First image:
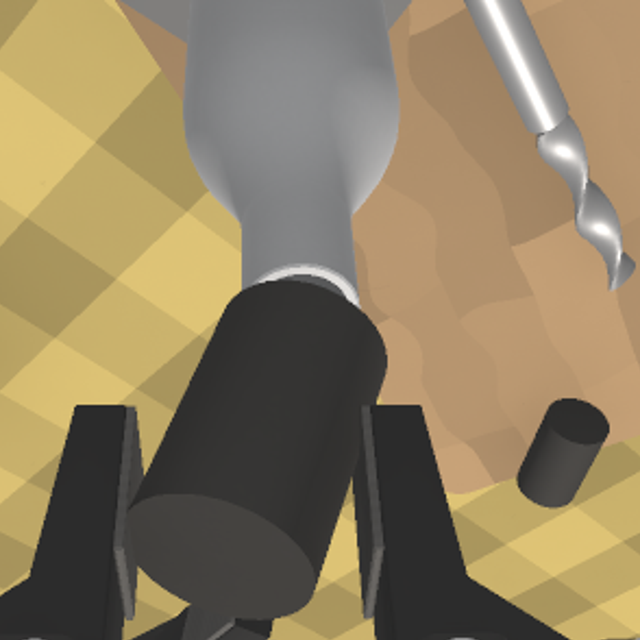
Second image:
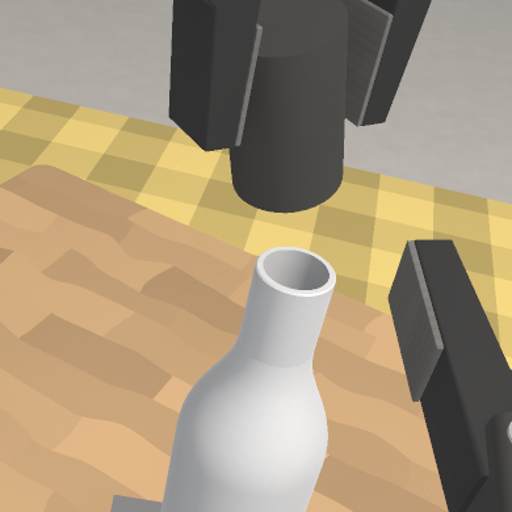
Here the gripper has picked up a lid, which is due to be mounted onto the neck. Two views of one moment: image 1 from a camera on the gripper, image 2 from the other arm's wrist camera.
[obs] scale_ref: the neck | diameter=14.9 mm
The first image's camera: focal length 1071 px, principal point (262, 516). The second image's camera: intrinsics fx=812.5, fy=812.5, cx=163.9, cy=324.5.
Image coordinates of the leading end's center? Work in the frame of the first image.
(302, 347)
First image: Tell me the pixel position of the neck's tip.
(300, 313)
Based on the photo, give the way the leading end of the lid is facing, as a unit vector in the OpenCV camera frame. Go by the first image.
[0.29, -0.76, 0.58]
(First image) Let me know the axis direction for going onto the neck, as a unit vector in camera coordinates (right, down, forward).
[-0.01, -0.78, 0.63]
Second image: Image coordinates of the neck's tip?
(296, 269)
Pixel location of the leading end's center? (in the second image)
(287, 176)
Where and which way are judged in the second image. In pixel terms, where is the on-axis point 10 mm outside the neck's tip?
(308, 223)
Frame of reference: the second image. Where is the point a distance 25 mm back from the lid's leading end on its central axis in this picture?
(282, 49)
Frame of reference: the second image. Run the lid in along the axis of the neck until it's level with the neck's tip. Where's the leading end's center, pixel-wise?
(270, 246)
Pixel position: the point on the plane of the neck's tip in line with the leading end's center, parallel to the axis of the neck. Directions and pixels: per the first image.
(298, 262)
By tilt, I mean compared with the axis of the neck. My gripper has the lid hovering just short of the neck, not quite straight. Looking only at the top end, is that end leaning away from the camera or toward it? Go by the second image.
Toward the camera.
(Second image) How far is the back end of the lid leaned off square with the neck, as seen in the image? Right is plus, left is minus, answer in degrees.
-12°
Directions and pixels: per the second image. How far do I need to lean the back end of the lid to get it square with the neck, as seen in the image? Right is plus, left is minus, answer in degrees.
12°
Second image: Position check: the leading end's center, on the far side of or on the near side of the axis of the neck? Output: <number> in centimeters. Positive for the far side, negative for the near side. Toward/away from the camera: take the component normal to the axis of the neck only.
+0.5
